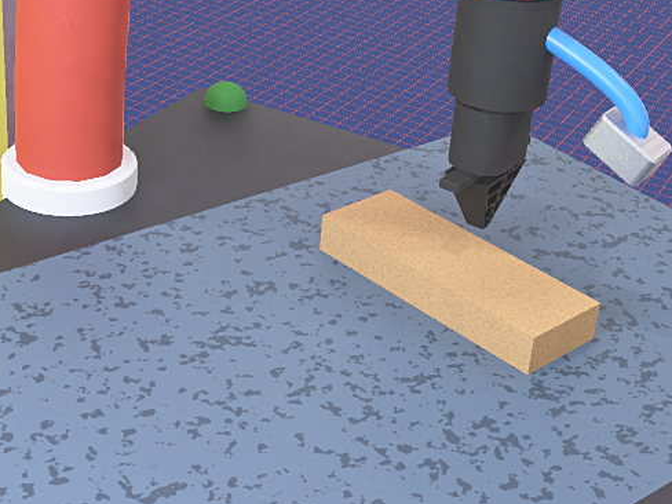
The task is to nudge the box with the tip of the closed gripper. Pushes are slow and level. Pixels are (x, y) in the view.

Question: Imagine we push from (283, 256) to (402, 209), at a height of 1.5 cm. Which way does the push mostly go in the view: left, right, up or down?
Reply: right

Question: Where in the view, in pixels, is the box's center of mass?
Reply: (453, 274)

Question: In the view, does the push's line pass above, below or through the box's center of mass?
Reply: Above it

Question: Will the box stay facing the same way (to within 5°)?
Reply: No
